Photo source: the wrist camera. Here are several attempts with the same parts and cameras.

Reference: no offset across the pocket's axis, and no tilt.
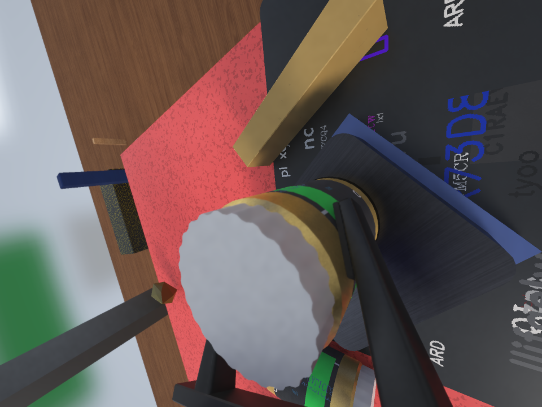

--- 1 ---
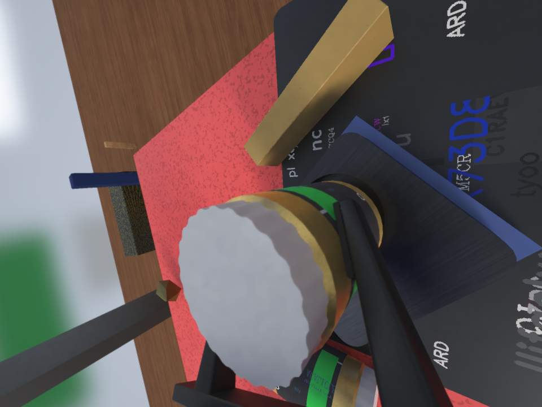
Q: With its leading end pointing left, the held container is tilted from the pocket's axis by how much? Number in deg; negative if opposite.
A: -1
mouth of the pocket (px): (335, 216)
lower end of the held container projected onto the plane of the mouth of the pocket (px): (337, 221)
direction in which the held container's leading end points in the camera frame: [0.60, -0.15, 0.78]

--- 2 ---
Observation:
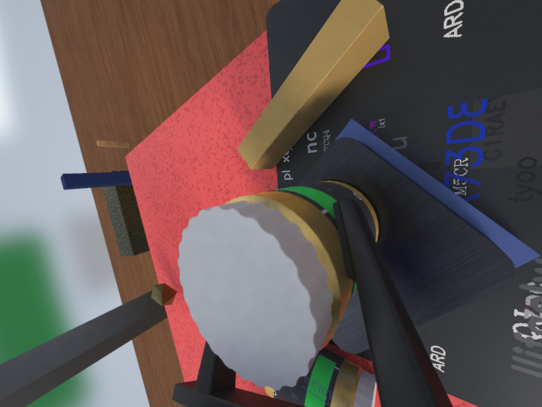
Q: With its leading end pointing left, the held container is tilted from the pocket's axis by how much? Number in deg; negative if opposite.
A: 0
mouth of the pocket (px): (331, 223)
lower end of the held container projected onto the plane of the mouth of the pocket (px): (331, 223)
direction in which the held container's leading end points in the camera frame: [0.57, -0.16, 0.81]

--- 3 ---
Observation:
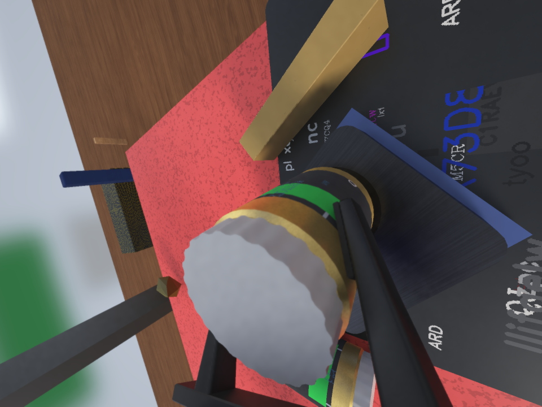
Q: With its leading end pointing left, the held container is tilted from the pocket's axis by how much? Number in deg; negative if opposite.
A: 4
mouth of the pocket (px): (333, 209)
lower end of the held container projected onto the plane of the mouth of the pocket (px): (330, 206)
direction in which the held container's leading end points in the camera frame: [0.50, -0.33, 0.80]

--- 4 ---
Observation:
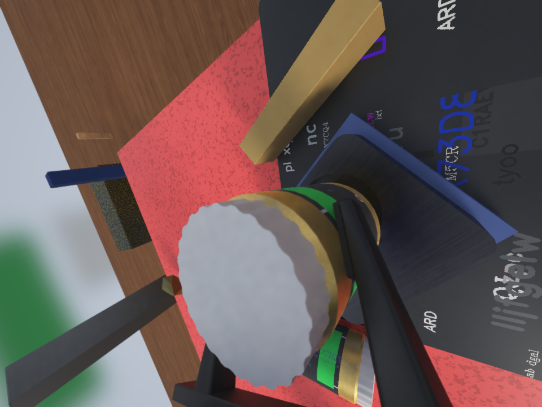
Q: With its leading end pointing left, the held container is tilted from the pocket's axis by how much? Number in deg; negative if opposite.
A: -5
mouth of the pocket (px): (336, 213)
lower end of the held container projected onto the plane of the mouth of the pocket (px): (338, 216)
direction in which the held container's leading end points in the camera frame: [0.59, -0.13, 0.80]

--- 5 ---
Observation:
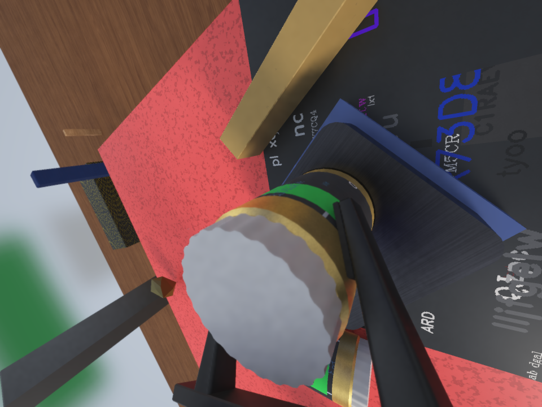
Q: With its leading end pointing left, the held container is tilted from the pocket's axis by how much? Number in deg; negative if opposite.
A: 0
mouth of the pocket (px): (325, 212)
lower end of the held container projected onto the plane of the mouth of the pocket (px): (325, 211)
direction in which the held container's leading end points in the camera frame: [0.51, -0.31, 0.80]

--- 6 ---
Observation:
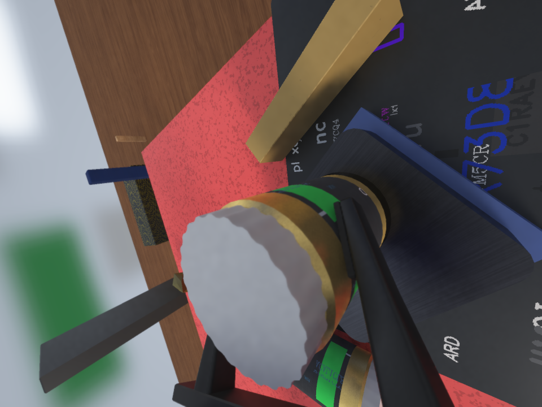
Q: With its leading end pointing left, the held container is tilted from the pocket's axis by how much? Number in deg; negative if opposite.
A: 0
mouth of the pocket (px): (340, 216)
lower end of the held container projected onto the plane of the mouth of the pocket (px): (340, 216)
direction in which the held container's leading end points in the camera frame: [0.62, -0.22, 0.76]

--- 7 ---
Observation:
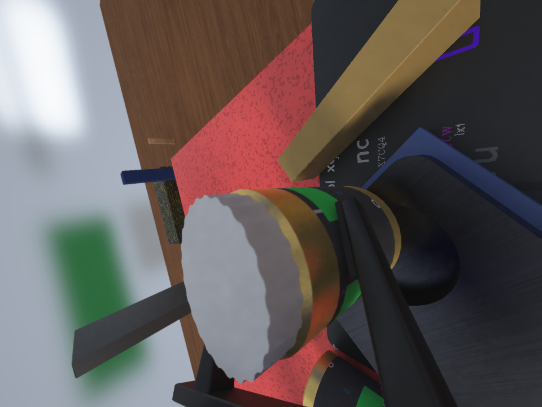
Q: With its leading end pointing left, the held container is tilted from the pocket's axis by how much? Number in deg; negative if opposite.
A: -4
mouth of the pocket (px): (389, 254)
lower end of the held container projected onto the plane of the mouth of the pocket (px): (352, 230)
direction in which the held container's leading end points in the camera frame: [0.74, -0.07, 0.67]
